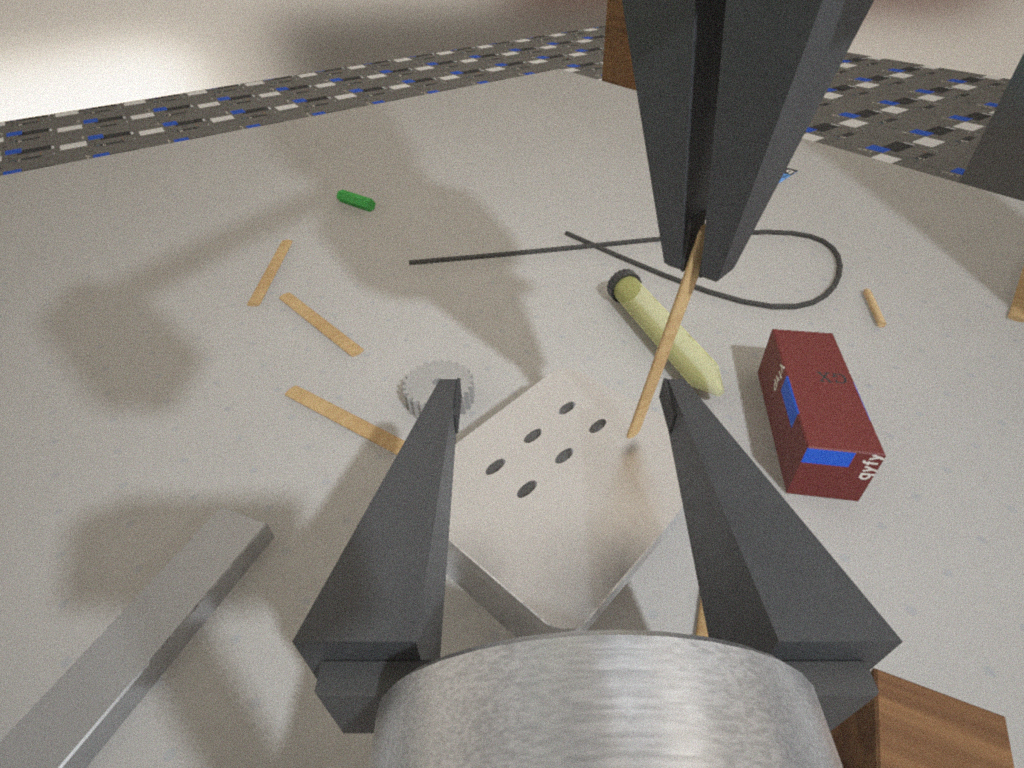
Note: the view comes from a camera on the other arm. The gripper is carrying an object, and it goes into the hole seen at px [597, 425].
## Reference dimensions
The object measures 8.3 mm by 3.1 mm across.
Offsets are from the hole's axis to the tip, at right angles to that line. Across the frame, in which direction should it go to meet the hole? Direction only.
left
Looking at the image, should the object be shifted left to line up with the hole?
Yes
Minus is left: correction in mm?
-13.5 mm
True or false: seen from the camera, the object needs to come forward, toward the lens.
False
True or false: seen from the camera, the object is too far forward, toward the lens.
True
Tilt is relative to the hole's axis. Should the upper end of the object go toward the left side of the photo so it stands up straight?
Yes
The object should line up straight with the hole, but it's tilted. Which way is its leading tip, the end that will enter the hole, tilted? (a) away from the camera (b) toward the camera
a
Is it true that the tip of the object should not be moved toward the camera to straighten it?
No
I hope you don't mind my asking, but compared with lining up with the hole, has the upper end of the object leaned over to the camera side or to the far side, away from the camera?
Camera side
